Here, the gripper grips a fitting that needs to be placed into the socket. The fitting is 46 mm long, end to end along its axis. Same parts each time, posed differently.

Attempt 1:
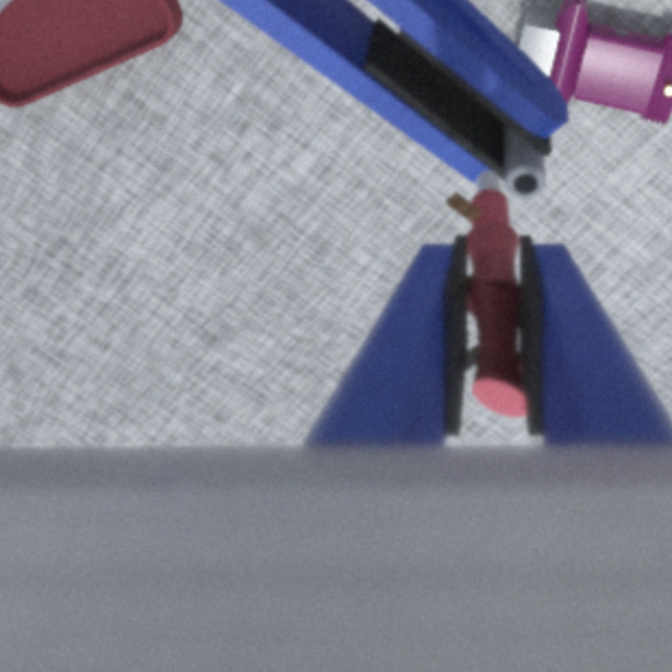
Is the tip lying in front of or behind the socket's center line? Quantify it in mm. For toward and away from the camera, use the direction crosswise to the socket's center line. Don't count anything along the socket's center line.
2.7 mm in front

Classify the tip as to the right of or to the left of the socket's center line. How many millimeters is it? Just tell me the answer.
6.3 mm left

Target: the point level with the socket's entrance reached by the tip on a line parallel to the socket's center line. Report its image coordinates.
(488, 172)

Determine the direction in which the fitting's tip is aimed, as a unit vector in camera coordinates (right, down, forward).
[-0.04, -0.59, 0.81]

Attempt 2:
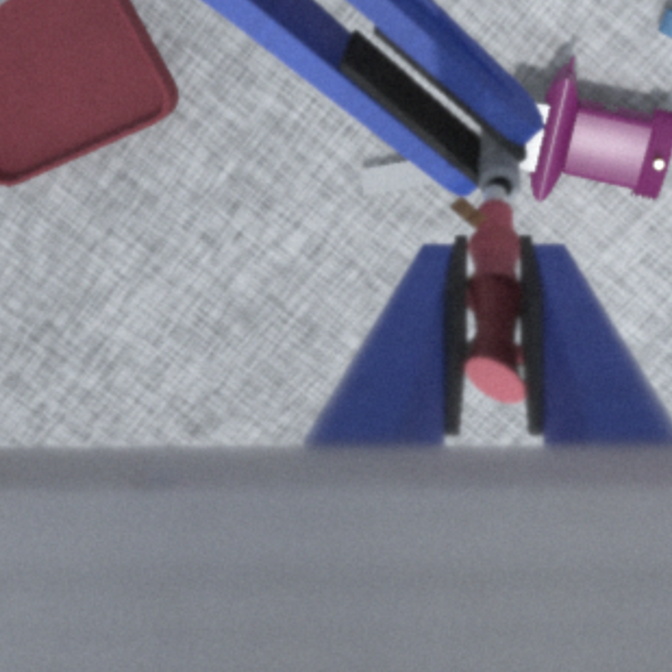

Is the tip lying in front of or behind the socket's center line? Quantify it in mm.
1.0 mm behind

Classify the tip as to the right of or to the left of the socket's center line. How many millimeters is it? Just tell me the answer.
0.9 mm left

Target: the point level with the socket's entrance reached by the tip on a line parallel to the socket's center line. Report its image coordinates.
(494, 192)

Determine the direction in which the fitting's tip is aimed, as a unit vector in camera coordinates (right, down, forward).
[0.00, -0.48, 0.88]

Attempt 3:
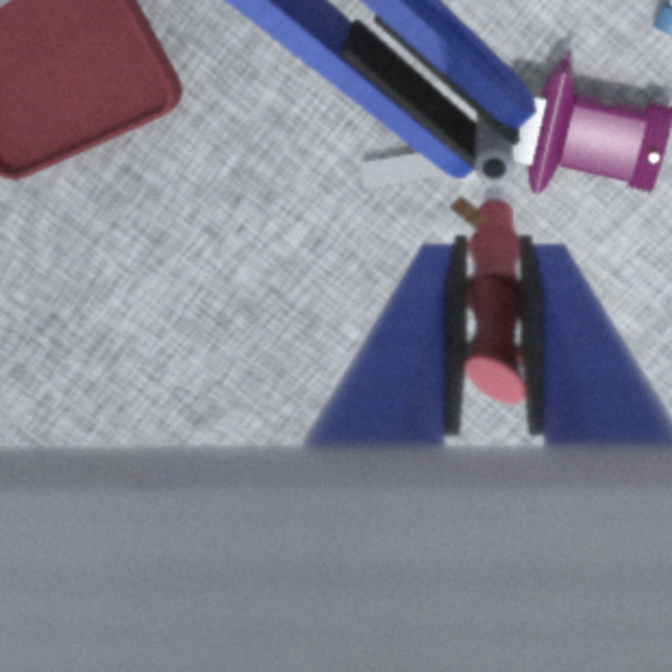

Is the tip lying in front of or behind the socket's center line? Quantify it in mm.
0.1 mm behind

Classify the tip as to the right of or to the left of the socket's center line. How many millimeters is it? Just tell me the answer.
0.0 mm

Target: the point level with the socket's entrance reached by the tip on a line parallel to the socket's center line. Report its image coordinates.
(494, 169)

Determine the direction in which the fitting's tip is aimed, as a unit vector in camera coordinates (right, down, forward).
[0.00, -0.48, 0.88]

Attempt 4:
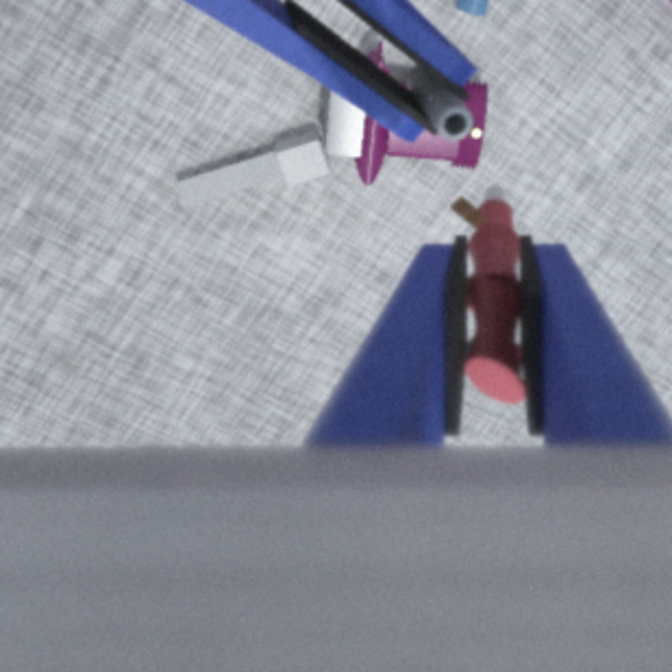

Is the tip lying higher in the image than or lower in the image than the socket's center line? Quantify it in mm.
4.3 mm lower

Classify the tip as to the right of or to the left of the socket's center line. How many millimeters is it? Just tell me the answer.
1.0 mm right

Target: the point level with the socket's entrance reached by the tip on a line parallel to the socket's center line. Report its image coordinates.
(461, 144)

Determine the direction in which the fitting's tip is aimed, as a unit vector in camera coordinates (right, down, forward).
[0.00, -0.48, 0.88]

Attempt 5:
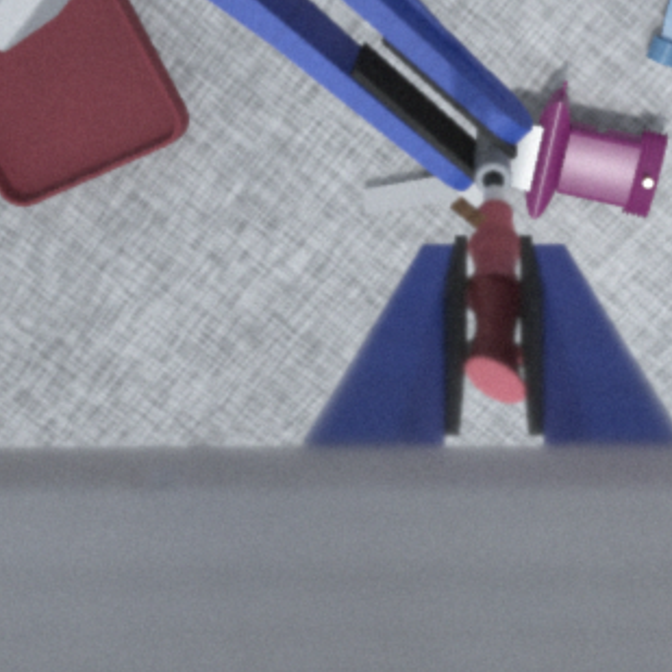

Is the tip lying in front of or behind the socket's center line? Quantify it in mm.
6.6 mm in front

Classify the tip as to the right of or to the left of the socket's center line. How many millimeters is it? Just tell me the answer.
0.2 mm right

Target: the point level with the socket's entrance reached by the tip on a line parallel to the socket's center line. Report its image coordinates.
(494, 148)

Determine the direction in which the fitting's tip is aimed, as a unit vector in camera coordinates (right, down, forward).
[0.00, -0.48, 0.88]

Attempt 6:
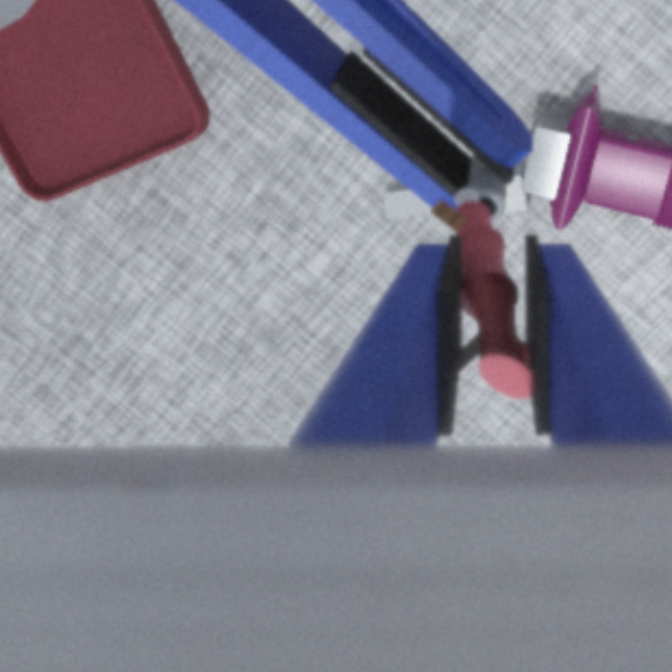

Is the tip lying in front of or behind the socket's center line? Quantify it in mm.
2.3 mm in front

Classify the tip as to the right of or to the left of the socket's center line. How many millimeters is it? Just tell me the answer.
3.2 mm left

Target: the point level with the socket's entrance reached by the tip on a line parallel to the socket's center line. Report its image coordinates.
(467, 193)

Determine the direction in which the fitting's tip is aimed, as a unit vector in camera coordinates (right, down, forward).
[-0.13, -0.46, 0.88]

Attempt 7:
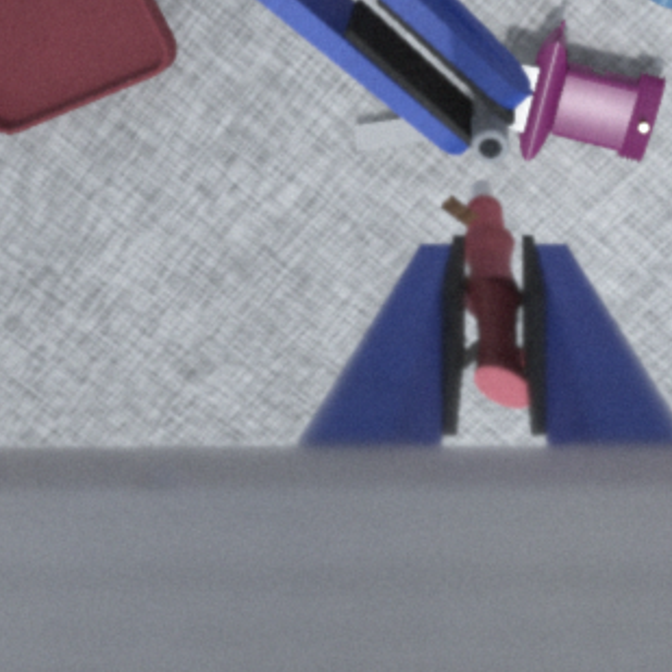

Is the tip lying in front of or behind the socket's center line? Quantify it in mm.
1.5 mm in front

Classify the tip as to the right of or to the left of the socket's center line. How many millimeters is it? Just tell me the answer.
1.5 mm left

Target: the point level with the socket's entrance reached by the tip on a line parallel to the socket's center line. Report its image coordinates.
(482, 141)

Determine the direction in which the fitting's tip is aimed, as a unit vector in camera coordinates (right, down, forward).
[-0.07, -0.52, 0.85]

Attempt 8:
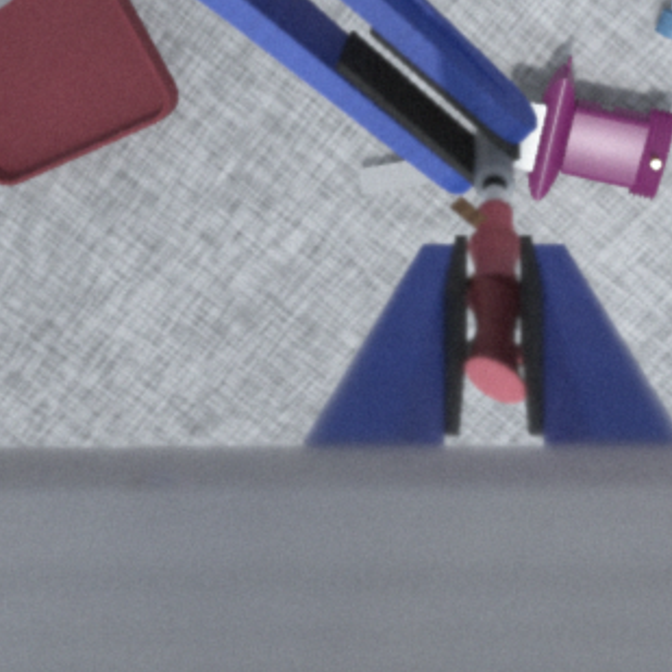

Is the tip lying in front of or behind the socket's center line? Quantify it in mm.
0.0 mm

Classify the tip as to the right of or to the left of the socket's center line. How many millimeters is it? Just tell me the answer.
0.0 mm

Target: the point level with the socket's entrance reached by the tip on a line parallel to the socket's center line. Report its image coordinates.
(494, 185)

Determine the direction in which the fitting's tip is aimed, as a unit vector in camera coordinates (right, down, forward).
[0.00, -0.48, 0.88]
